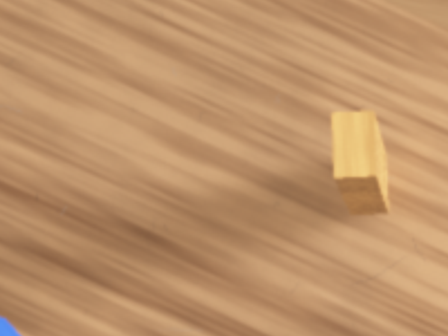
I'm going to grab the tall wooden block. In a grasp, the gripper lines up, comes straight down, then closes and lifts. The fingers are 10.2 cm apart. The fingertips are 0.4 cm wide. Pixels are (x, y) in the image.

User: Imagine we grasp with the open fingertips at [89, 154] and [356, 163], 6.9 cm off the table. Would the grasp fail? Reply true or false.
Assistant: true
